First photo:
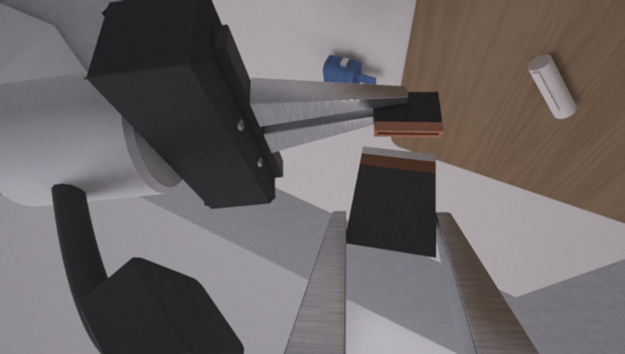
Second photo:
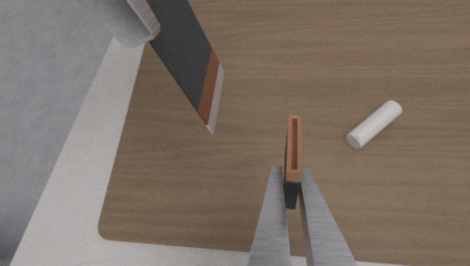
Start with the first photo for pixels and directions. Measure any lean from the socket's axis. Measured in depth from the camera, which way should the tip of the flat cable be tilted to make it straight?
Toward the camera
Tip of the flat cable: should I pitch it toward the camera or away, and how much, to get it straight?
Toward, 18°
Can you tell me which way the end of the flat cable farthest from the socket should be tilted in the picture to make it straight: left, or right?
Right
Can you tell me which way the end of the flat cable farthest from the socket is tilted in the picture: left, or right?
Left
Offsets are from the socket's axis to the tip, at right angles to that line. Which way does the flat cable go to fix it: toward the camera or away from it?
Away from the camera, 27.1 mm.
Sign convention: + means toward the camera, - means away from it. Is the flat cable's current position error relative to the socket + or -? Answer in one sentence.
The error is +.
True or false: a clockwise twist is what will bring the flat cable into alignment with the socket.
True
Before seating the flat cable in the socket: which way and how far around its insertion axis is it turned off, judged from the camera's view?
counterclockwise 2°
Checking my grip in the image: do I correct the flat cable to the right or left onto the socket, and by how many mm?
Right, 4.4 mm
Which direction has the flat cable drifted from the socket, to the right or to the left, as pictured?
It has drifted to the left.
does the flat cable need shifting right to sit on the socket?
yes
